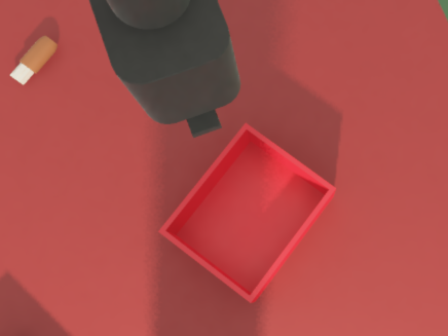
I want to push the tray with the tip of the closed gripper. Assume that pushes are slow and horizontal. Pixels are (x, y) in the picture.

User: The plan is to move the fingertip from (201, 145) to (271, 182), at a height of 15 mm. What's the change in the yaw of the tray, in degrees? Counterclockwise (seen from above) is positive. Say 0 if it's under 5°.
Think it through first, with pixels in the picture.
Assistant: In the picture, it goes mostly right.
The center of mass is at (251, 214).
The push's line passes above the center of mass.
Pushing right, above the center of mass, turns it clockwise.
Answer: -31
